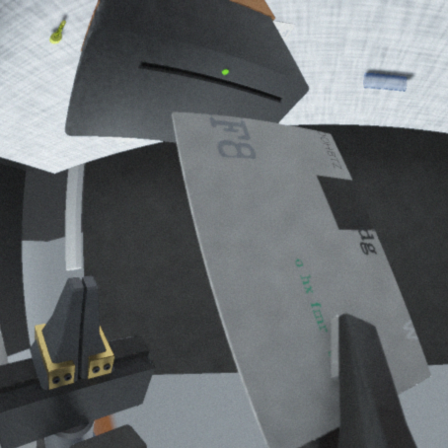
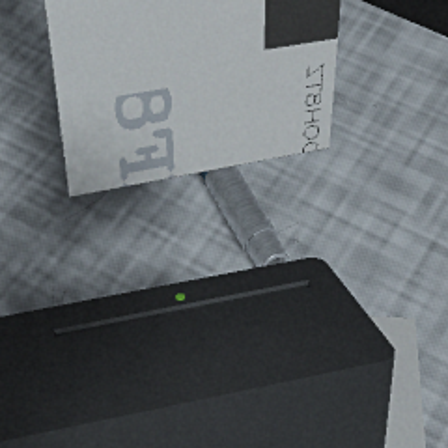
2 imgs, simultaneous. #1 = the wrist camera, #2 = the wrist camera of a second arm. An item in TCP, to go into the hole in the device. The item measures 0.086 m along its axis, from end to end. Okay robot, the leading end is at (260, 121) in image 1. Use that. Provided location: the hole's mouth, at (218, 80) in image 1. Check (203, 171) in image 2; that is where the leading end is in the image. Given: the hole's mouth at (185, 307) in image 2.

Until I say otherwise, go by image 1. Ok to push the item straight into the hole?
Not yet. Roll the item 6° clockwise, as seen from its rear end. Shift the item 9 mm left and 1 mm toward the camera. Then guide it straight in.
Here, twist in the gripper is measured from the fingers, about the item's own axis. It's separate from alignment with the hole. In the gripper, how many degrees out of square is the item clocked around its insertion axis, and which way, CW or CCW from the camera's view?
6° CCW
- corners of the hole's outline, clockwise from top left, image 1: (145, 63), (281, 98), (279, 101), (143, 67)
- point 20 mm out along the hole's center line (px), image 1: (228, 115)
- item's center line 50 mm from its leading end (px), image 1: (316, 268)
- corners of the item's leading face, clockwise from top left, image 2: (76, 194), (320, 148), (322, 149), (77, 196)
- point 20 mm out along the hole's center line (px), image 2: (178, 219)
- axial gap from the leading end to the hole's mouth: 26 mm
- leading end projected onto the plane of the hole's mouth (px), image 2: (210, 289)
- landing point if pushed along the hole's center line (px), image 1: (244, 74)
